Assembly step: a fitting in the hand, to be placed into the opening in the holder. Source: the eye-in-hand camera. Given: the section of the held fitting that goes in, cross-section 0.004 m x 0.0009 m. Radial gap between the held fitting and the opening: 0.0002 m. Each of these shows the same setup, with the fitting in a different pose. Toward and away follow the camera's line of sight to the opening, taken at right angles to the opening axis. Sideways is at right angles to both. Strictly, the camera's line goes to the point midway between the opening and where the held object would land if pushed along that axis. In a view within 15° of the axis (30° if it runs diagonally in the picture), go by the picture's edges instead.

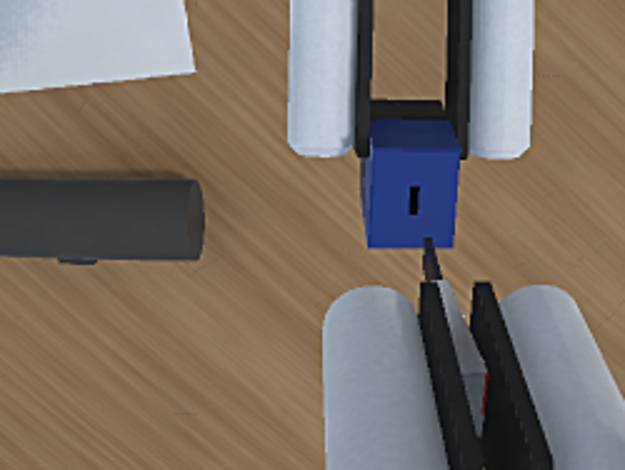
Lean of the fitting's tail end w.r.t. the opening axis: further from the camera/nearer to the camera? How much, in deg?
0°
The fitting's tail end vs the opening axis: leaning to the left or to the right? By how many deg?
0°
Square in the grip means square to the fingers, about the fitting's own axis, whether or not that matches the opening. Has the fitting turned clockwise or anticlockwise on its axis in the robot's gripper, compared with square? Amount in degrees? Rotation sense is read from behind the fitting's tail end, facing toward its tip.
0°
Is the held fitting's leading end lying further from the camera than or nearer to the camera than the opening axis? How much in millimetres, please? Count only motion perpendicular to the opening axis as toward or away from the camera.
0.0 mm
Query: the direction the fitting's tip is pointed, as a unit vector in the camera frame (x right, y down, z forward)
[0.01, -0.17, 0.98]

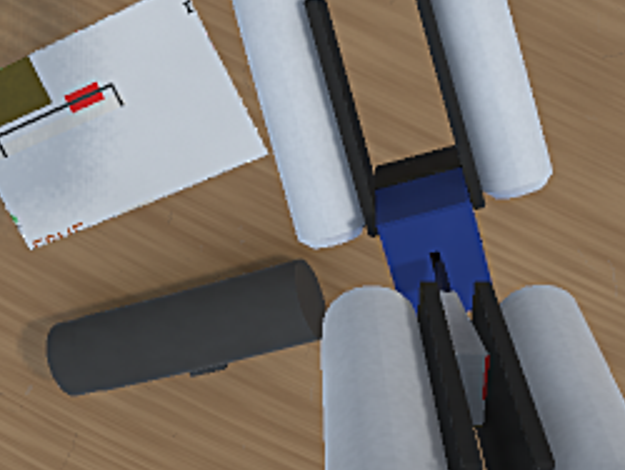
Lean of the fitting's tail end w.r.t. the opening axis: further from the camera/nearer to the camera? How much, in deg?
7° nearer
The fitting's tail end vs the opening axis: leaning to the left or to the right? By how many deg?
2° right
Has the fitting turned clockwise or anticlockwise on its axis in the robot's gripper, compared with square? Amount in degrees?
0°
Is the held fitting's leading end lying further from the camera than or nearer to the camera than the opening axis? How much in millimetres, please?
0.0 mm
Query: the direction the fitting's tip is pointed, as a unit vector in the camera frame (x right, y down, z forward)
[0.05, -0.03, 1.00]

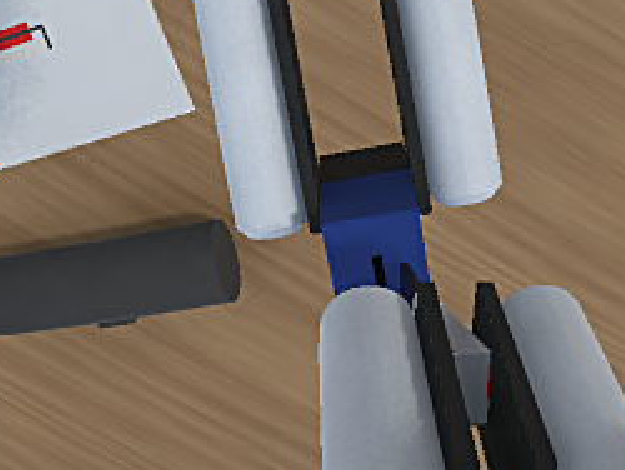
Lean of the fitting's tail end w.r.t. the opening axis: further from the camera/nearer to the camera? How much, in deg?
9° nearer
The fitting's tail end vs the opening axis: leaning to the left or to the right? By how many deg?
7° right
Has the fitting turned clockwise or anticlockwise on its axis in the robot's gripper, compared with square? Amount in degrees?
0°
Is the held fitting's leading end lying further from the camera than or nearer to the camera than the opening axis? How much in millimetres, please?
1.1 mm further
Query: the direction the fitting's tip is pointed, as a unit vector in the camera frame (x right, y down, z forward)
[-0.09, -0.03, 1.00]

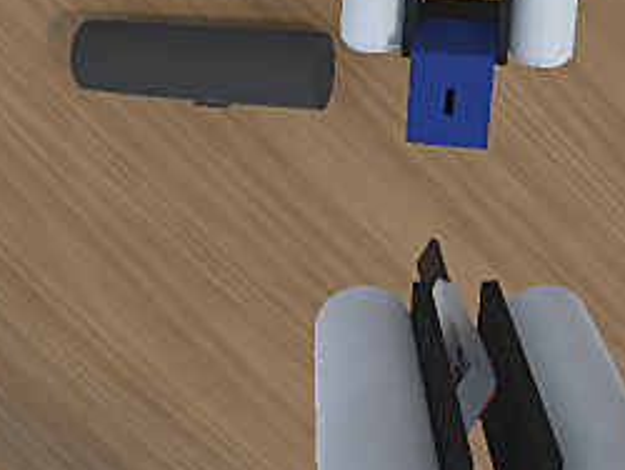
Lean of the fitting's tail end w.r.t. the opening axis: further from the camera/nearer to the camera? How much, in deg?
11° nearer
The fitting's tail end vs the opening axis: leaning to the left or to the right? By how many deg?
10° right
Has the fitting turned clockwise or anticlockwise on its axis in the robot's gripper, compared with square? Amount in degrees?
26° clockwise
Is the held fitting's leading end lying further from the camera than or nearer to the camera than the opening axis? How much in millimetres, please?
5.8 mm further
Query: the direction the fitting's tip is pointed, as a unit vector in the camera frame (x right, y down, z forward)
[0.01, -0.17, 0.98]

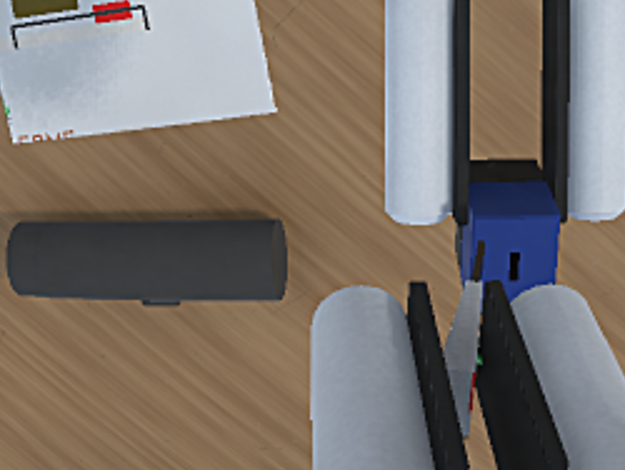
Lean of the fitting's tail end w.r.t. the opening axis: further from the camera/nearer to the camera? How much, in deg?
4° nearer
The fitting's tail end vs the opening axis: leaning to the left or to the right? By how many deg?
10° left
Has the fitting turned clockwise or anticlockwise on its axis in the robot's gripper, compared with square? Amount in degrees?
0°
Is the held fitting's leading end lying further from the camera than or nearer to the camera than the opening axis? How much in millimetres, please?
9.3 mm nearer
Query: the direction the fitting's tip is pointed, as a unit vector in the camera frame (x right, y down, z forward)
[0.23, -0.15, 0.96]

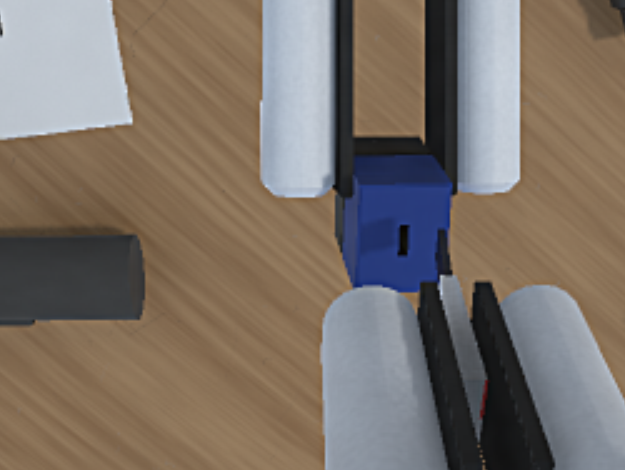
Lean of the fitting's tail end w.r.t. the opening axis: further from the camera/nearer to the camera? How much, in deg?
2° further
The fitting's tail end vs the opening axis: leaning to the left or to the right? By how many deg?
10° left
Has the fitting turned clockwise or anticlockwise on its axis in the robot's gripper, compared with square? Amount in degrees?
1° clockwise
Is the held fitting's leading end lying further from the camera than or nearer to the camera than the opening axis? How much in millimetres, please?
0.2 mm nearer
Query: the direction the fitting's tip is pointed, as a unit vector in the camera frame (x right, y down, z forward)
[0.05, -0.22, 0.97]

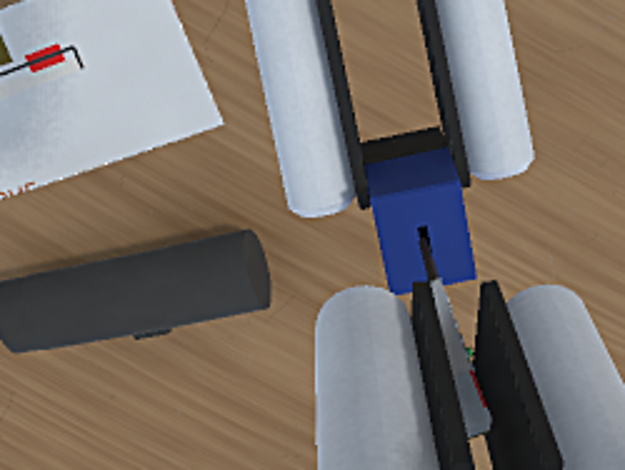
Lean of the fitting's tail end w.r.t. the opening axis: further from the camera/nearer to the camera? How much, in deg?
0°
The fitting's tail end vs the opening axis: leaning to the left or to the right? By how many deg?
0°
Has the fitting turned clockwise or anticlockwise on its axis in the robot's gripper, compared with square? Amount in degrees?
23° anticlockwise
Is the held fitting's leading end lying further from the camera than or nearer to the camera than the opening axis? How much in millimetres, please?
3.6 mm nearer
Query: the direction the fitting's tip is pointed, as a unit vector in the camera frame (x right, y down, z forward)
[0.01, -0.17, 0.98]

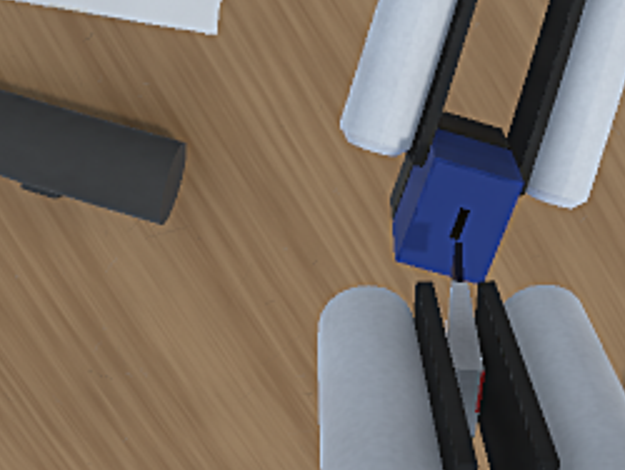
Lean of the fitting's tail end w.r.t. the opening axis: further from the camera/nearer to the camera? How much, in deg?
2° nearer
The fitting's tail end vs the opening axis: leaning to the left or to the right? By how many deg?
4° left
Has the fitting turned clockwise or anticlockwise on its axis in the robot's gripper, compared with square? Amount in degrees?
2° clockwise
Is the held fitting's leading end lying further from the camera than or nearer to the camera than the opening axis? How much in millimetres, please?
2.1 mm further
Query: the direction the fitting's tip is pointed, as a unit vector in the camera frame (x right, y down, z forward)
[0.13, -0.14, 0.98]
